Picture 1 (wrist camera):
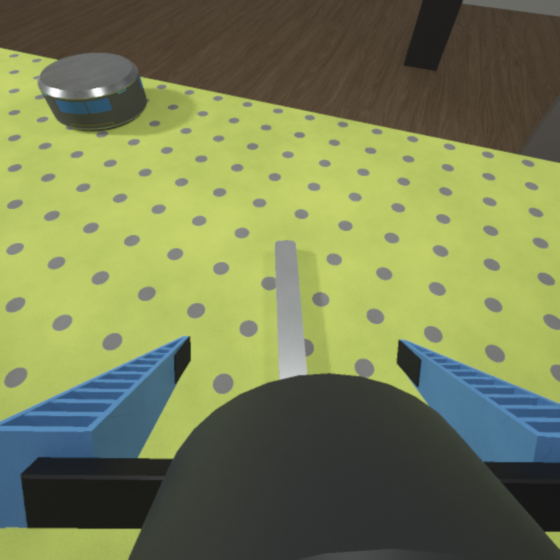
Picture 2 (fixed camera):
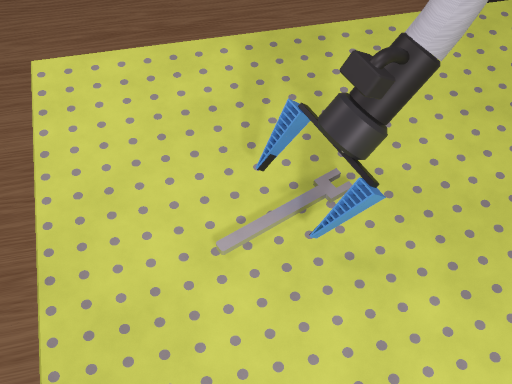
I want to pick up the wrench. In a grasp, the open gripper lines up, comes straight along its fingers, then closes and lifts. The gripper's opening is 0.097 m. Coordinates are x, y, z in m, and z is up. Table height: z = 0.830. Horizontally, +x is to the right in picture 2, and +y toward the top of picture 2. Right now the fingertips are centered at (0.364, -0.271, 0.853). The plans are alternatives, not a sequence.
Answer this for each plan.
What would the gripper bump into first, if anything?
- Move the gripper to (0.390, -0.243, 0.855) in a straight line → Nothing
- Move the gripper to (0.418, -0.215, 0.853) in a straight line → Nothing
